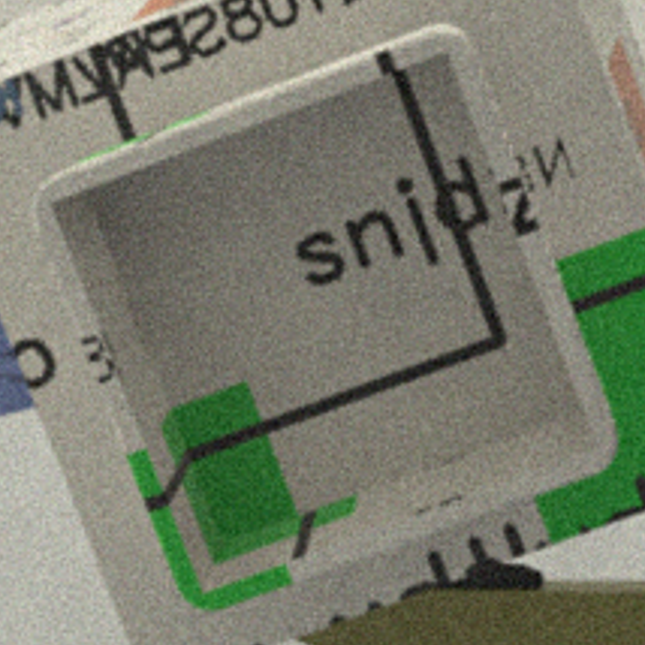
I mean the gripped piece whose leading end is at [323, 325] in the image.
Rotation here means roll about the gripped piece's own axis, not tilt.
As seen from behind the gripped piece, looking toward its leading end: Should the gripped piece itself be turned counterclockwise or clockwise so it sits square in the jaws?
counterclockwise
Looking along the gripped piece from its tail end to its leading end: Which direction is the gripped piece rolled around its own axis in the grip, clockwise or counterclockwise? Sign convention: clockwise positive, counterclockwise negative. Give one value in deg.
24
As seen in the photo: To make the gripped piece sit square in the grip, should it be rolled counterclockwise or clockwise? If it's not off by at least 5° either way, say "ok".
clockwise
